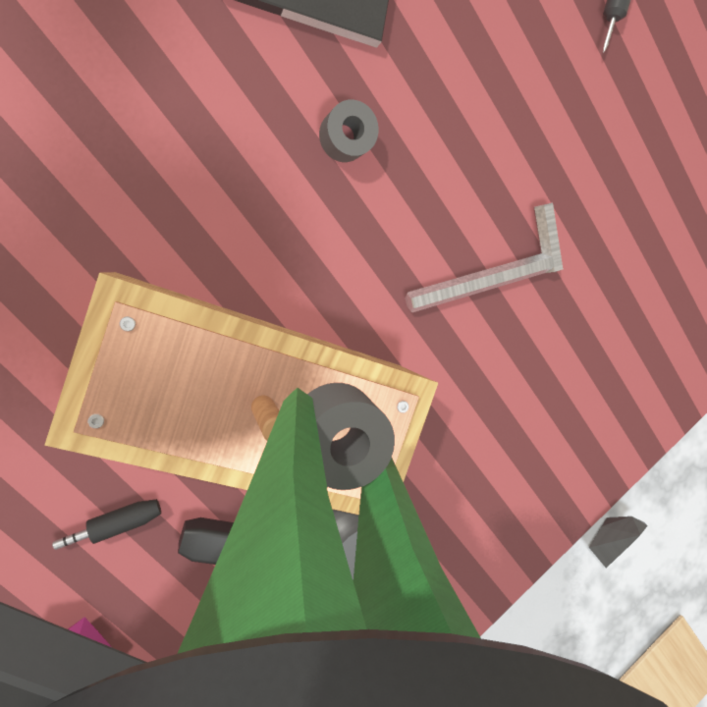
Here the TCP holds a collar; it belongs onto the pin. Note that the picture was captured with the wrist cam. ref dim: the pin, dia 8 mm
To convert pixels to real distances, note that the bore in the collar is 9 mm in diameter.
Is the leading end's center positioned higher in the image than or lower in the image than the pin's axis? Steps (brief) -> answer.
Leading end at (333, 422), pin at (276, 431)
Gap along the axis ≈ 30.6 mm
Pushed straight on, it lands at (307, 395)
Its miss has a component of 33.7 px toward the top of the picture
Scale that way ≈ 3.3 px/mm
Offset = 33.7 / 3.3 = 10.2 mm
So: Higher
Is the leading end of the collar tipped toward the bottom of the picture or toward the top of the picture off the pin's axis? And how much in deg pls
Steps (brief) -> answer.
Leading end at (333, 422)
10 mm back along its center line: (344, 439)
If it were straight, that would be at (345, 434)
The difference has a component of 4.3 px toward the bottom of the picture
At about 4.3 px/mm, that's 4.3 / 4.3 = 1.0 mm
Its tail end leans asin(1.0 / 10) = 6° that way, so its leading end points toward the top of the picture
So: Up, 6°
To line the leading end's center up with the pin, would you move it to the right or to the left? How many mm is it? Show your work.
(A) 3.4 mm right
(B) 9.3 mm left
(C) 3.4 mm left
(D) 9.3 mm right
Leading end at (333, 422), pin at (276, 431)
Gap along the axis ≈ 30.6 mm
Pushed straight on, it lands at (307, 395)
Its miss has a component of 31.6 px to the right
Scale that way ≈ 3.38 px/mm
Offset = 31.6 / 3.38 = 9.3 mm
So: B
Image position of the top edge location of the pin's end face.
(276, 420)
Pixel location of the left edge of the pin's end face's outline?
(265, 432)
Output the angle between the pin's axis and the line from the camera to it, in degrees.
19°
